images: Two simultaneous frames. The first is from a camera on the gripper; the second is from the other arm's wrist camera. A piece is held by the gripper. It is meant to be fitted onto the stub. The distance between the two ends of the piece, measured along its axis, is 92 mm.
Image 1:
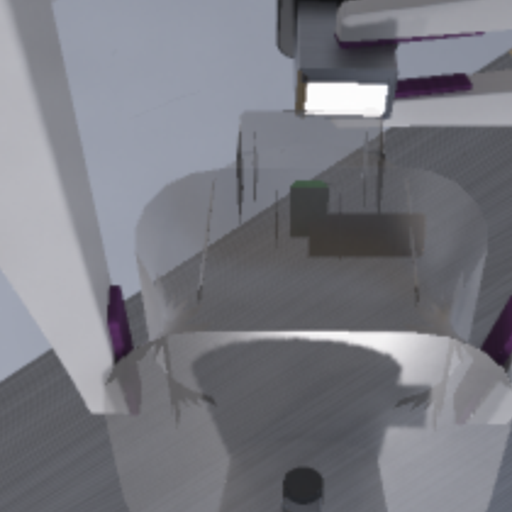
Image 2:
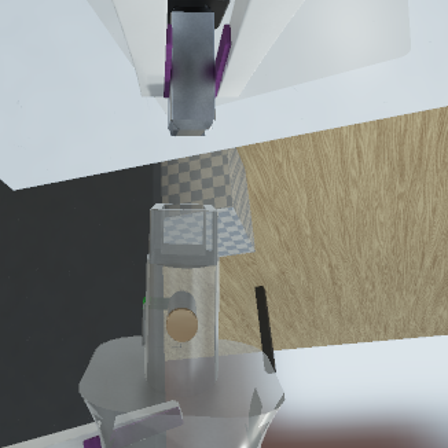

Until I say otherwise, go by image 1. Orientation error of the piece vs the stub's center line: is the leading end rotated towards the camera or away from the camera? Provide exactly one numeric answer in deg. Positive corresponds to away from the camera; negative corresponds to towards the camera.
1

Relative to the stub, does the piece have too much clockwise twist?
No.

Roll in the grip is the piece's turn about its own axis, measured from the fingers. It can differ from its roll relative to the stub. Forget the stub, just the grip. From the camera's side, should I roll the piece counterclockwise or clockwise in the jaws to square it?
clockwise

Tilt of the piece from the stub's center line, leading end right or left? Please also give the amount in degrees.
2 degrees right

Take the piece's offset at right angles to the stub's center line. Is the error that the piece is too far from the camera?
No

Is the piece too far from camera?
No
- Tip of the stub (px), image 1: [345, 99]
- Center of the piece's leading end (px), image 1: [310, 149]
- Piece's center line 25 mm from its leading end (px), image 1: [308, 238]
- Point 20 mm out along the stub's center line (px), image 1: [350, 162]
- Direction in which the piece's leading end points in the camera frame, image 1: [0.07, -0.78, 0.62]
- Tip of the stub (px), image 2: [190, 132]
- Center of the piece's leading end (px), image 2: [183, 206]
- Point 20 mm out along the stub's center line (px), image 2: [190, 215]
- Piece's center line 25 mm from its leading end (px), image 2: [182, 307]
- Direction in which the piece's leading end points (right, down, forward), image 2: [0.02, -1.00, 0.09]
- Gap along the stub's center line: 1.81 cm
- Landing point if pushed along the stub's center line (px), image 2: [183, 135]
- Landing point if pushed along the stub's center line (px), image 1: [308, 93]

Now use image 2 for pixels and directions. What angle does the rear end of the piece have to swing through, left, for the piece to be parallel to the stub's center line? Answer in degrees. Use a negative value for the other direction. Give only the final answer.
-1

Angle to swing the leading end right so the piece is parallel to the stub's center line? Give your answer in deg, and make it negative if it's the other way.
-1
